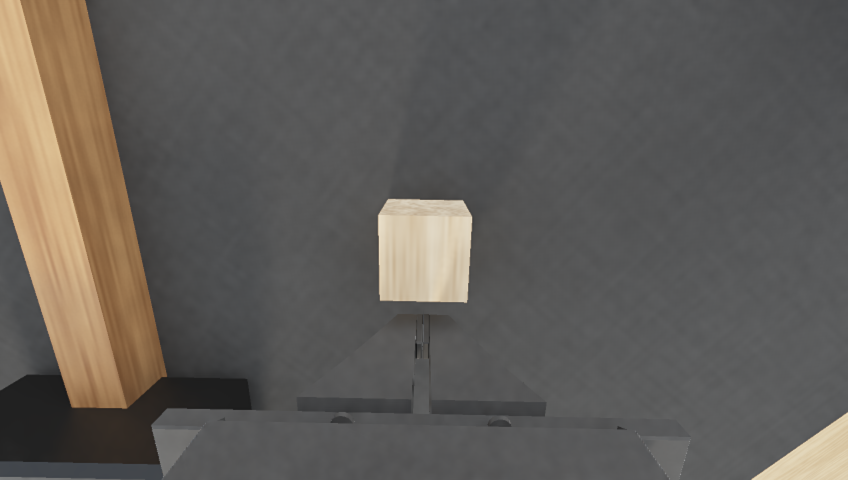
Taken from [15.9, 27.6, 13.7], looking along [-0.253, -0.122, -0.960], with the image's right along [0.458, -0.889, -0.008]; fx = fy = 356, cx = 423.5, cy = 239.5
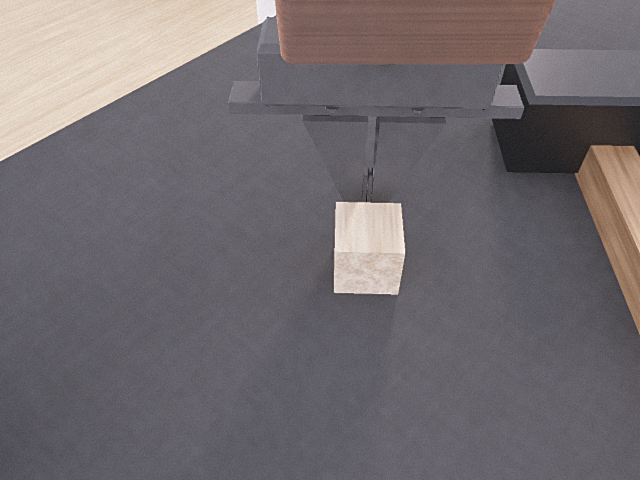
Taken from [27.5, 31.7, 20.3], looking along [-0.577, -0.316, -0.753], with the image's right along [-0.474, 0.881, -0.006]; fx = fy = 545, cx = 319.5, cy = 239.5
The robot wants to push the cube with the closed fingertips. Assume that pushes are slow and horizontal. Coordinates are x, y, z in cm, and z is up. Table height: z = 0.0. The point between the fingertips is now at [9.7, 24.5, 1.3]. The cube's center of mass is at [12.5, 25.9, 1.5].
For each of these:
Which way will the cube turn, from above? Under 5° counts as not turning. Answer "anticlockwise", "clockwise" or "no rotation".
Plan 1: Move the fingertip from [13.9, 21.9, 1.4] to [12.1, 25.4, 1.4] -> clockwise
